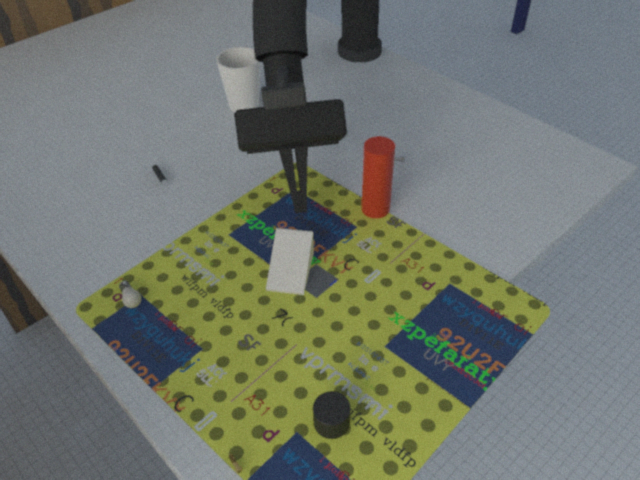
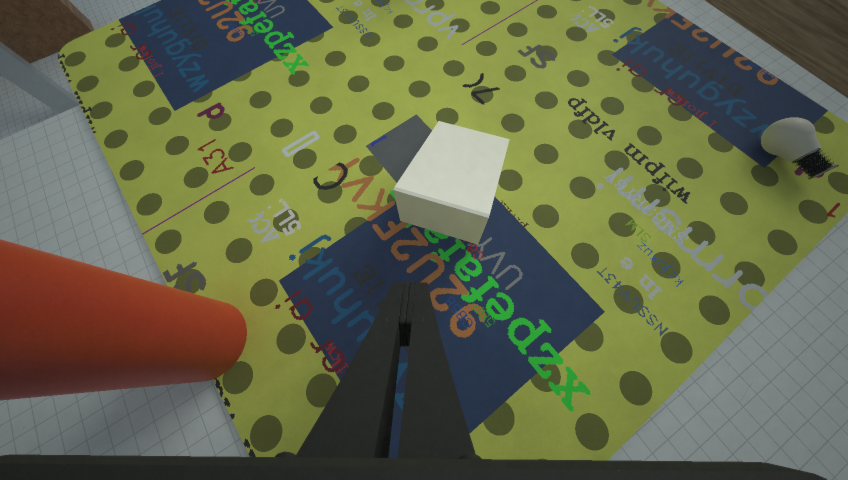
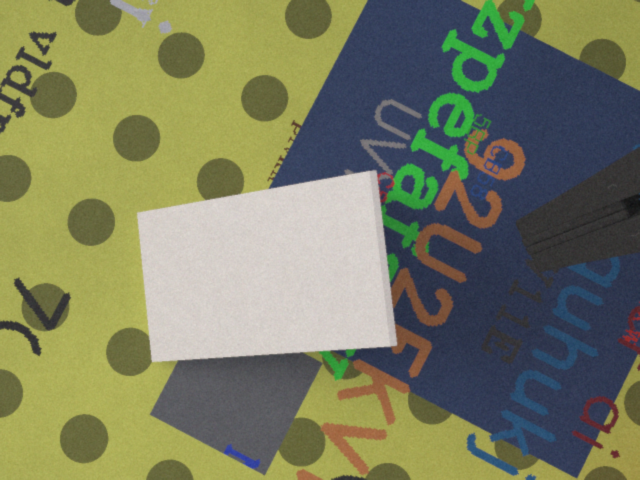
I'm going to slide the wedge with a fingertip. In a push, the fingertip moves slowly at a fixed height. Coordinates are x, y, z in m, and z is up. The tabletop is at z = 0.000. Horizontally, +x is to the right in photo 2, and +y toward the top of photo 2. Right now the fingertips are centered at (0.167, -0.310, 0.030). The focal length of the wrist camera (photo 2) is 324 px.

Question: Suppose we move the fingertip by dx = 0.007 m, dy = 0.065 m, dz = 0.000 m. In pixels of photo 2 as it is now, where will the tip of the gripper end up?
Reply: (425, 174)

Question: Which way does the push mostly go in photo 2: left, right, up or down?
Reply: up

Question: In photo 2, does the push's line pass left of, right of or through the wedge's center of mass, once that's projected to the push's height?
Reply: Left of it

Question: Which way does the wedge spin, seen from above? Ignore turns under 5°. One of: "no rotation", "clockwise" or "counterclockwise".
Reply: clockwise

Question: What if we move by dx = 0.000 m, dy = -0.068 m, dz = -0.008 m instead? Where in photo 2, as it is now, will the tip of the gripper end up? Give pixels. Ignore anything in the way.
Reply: (409, 452)

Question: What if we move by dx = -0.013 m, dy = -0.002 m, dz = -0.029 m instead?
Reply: (389, 306)

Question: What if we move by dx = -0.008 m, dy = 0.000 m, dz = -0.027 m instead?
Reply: (398, 301)

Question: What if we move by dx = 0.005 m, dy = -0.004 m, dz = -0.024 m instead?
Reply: (422, 307)

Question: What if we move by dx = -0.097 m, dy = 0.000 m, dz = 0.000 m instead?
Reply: (213, 292)
